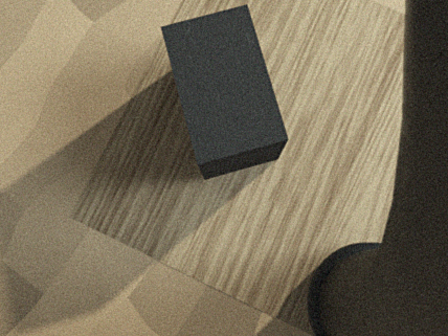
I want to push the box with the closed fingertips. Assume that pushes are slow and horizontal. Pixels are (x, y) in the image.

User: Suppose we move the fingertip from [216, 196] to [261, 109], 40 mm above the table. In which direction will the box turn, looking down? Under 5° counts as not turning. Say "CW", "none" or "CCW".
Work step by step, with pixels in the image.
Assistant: In the image, it goes mostly up.
The center of mass is at [224, 98].
The push's line passes right of the center of mass.
Pushing up, right of the center of mass, turns it counterclockwise.
Answer: CCW
